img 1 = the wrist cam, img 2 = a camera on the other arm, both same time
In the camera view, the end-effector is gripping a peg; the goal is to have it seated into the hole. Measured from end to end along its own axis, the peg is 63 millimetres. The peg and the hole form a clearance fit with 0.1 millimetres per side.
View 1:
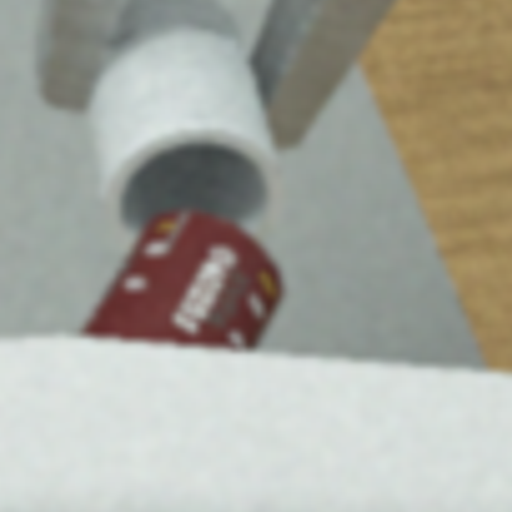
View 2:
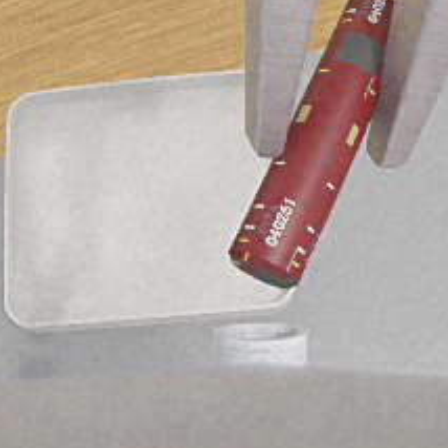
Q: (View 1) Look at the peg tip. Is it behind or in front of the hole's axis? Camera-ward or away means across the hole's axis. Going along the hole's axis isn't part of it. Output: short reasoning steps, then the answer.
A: View 1: leading end at (215,259), hole at (194,202)
View 2: leading end at (260,273), hole at (260,330)
Let g be the gap along the axis, d the offset away from view 1's camera, and s the offset to the right in view 1
s ≈ 0.8 mm
In view 1 it looks 5.4 mm out along the axis: 0.61 g + 0.79 d = 5.4
In view 2 it looks 10.3 mm out along the axis: 0.98 g + 0.18 d - 0.1 s = 10.3
Solving: g = 10.9 mm, d = -1.6 mm
=> In front
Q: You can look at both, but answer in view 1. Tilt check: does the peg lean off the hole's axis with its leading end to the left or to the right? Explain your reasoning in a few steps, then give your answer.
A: Leading end at (215,259)
10 mm back along its center line: (170,339)
If it were straight, that would be at (230,331)
The difference has a component of 60.3 px to the left
At about 11.51 px/mm, that's 60.3 / 11.51 = 5.2 mm
Its back end leans asin(5.2 / 10) = 31° that way, so its leading end points to the right
=> Right
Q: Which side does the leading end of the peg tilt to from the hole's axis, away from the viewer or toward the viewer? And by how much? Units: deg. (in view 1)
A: 6° toward
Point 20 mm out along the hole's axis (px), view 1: (222,339)
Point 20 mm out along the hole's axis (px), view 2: (260,223)
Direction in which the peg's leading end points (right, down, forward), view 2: [-0.44, 0.89, -0.15]
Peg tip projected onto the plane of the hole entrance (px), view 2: (260,332)
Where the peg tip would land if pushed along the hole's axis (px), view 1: (200,188)
